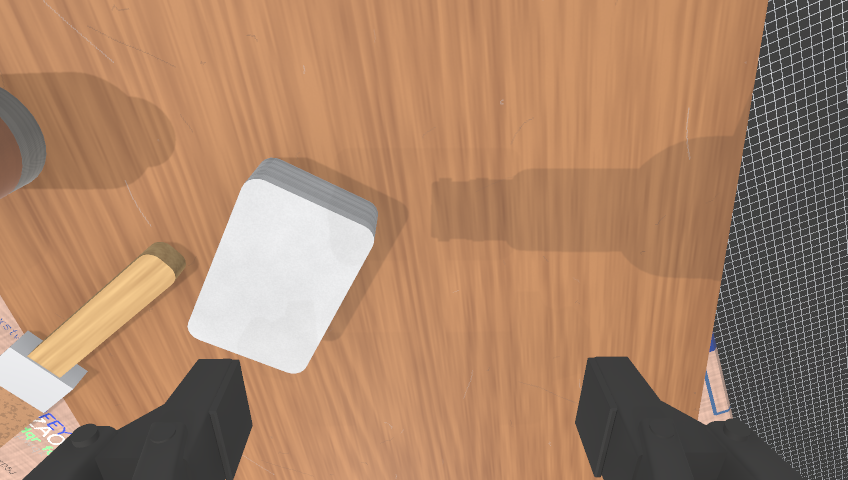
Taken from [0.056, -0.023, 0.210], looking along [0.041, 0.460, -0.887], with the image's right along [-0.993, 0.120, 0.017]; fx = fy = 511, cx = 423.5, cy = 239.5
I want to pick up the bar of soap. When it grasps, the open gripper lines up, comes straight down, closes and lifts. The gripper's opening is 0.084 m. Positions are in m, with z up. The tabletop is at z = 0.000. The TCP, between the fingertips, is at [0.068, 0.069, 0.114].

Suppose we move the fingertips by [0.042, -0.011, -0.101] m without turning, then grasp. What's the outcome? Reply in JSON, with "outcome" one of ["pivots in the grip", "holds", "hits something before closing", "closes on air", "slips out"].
{"outcome": "holds"}
